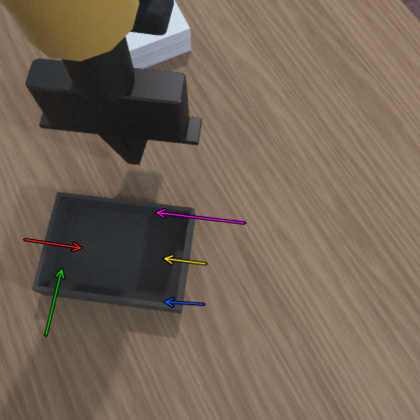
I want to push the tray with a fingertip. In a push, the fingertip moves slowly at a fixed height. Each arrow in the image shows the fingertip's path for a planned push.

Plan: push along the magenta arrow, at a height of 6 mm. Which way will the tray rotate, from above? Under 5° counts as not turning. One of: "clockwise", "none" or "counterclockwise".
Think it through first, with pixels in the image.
The push goes from (244, 223) to (156, 212).
In the image, it goes mostly left.
The center of mass is at (119, 253).
The push's line passes above the center of mass.
Pushing left, above the center of mass, turns it counterclockwise.
Answer: counterclockwise
